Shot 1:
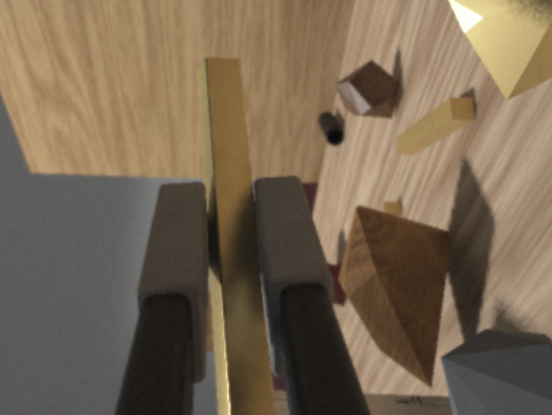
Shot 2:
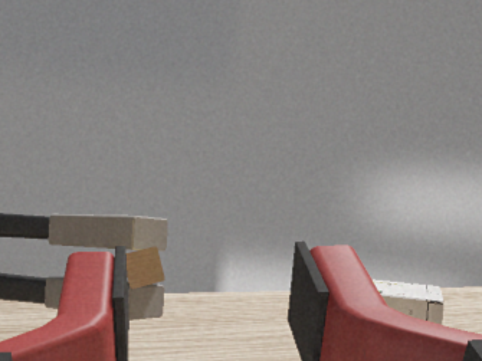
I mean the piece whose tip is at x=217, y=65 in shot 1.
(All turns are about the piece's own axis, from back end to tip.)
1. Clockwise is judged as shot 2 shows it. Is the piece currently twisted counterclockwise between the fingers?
yes

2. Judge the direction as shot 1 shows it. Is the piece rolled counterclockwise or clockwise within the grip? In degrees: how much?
clockwise, 17°

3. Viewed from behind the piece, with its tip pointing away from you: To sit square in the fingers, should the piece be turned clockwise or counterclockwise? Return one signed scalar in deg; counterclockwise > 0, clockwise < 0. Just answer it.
+17

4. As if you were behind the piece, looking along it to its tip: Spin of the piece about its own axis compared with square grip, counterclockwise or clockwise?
clockwise
